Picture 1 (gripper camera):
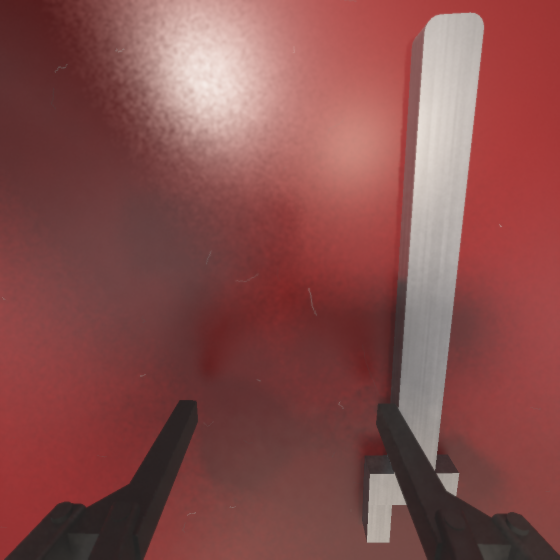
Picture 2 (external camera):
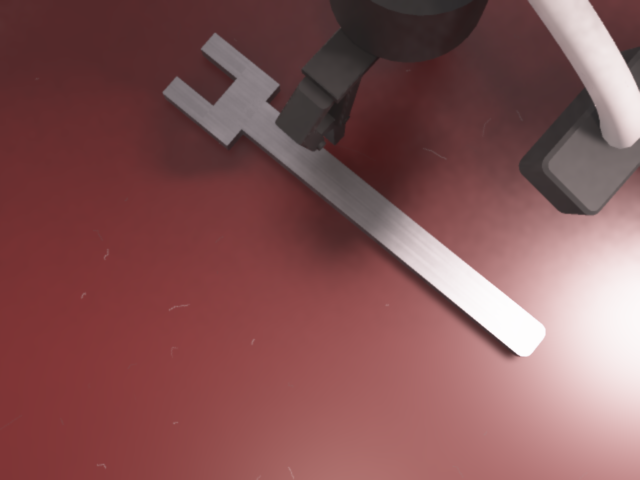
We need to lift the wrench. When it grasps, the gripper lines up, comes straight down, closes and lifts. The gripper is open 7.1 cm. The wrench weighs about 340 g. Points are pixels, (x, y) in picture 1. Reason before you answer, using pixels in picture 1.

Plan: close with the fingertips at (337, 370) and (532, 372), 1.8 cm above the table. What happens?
Way in: clear.
Between the pads: nothing. They close 0.8 cm short of it.
Answer: The fingers miss it, and close on air.
